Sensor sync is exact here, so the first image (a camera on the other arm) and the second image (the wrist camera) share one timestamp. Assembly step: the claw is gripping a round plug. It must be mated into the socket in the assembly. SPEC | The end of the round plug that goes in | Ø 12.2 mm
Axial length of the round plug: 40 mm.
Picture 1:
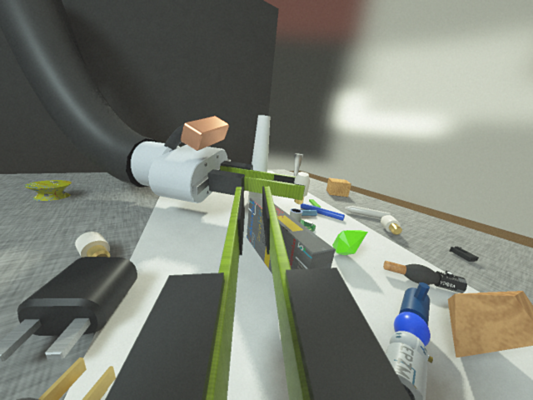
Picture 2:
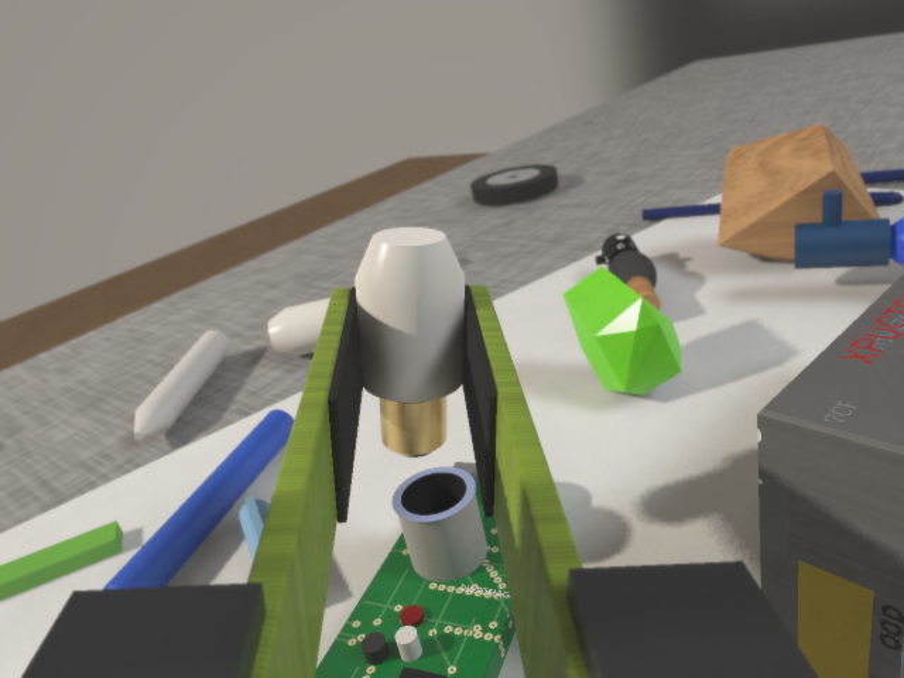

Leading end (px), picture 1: [298, 202]
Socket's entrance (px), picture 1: [296, 210]
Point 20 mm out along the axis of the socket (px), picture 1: [298, 196]
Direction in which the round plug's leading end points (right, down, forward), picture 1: [-0.06, 0.86, 0.51]
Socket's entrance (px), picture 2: [433, 493]
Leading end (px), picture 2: [414, 444]
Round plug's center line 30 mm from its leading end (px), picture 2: [410, 293]
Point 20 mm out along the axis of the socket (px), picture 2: [410, 404]
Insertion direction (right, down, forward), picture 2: [0.20, 0.89, 0.41]
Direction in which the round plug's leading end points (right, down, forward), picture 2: [0.00, 0.92, 0.40]
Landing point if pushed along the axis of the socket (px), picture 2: [426, 490]
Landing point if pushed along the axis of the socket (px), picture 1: [297, 210]
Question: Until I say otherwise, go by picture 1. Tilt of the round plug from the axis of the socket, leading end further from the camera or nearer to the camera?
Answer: Further
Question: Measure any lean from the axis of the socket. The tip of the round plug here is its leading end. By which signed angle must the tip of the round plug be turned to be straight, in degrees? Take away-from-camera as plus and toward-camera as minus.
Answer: -12°
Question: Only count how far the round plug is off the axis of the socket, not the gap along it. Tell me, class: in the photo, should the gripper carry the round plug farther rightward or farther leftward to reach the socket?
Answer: It should carry it farther leftward.
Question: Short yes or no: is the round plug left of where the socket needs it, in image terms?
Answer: No
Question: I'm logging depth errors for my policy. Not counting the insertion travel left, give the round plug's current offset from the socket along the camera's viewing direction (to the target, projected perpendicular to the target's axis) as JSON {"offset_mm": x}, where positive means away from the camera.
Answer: {"offset_mm": 1}
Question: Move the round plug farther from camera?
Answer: No
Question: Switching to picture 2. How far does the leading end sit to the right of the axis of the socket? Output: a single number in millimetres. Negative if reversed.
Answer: -1
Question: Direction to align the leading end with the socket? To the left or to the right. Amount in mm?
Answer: Right, 1 mm
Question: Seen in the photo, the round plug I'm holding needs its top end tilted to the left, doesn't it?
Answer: Yes
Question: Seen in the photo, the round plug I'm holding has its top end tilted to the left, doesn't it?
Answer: No
